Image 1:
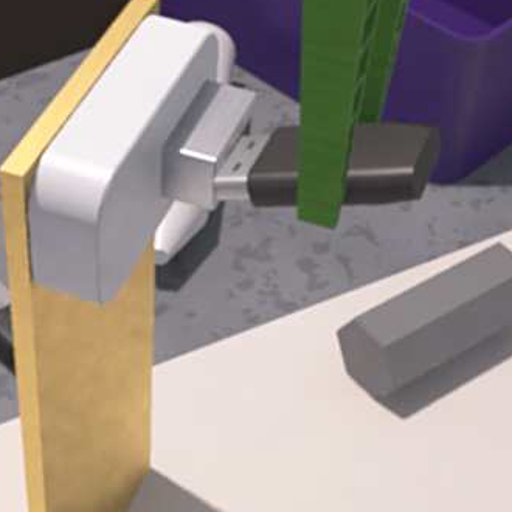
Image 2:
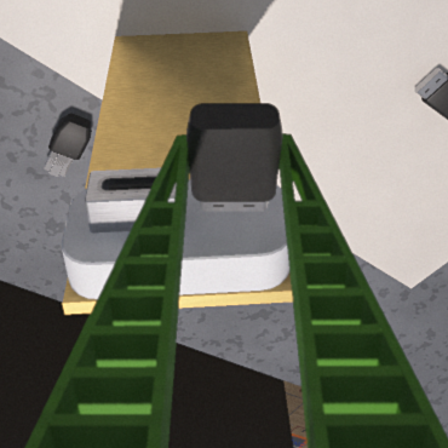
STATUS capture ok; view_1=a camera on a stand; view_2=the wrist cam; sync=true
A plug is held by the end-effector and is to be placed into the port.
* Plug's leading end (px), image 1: (231,167)
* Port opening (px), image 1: (236,151)
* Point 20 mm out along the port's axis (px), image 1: (328,176)
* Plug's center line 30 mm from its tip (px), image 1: (387,162)
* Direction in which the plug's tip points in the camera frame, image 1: [-0.92, 0.00, 0.40]
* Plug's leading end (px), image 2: (233,203)
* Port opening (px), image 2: (133,183)
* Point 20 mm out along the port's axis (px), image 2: (125,124)
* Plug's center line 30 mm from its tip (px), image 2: (234,135)
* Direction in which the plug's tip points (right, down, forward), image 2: [0.01, 0.60, 0.80]
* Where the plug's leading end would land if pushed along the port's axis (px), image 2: (233,225)
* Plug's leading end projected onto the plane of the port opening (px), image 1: (192,156)

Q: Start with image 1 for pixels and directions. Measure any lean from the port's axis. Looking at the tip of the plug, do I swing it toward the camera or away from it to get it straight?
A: Toward

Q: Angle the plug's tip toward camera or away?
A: toward

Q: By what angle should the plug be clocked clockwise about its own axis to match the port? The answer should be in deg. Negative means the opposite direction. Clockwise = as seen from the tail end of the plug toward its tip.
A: -3

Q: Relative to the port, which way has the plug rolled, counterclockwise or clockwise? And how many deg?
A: Clockwise, 3°

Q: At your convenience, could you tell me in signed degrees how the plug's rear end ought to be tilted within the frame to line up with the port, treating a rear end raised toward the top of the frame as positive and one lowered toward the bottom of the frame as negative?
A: -15°

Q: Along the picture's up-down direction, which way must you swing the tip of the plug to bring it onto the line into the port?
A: Upward

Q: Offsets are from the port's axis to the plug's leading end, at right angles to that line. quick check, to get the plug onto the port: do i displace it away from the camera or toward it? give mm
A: away from the camera, 32.4 mm

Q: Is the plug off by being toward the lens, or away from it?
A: Toward the lens, 32.4 mm.

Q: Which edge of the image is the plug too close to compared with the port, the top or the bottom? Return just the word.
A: bottom

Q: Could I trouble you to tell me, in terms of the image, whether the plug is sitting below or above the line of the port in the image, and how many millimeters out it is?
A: Below, 3.3 mm

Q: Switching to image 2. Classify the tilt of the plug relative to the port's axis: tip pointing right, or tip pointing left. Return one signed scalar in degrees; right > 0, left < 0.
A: 1

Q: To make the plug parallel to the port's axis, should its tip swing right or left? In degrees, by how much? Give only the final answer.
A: Left, 1°
